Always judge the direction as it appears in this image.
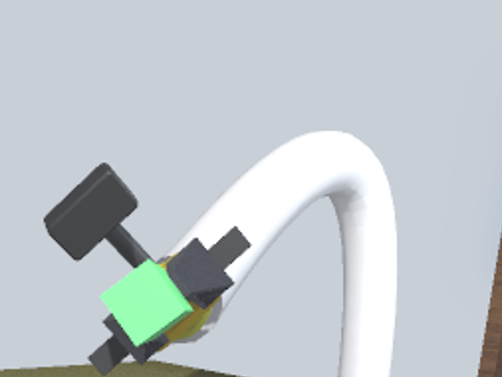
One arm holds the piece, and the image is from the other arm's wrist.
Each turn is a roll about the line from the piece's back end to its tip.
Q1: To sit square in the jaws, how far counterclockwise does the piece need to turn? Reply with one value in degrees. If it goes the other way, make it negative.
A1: +5
